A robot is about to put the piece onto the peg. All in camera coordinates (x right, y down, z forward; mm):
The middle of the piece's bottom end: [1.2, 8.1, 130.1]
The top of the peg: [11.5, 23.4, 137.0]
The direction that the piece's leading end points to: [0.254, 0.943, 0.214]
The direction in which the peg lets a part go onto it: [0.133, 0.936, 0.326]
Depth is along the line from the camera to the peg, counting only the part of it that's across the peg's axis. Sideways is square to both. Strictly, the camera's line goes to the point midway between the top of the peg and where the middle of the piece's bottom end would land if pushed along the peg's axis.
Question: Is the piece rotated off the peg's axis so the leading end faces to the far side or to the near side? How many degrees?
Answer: near side, 6°
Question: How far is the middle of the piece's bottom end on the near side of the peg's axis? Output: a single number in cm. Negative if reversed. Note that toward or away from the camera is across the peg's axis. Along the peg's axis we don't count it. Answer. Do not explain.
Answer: 0.14
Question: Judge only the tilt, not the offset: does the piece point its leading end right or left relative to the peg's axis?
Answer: right
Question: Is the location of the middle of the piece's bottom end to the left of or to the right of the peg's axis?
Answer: left
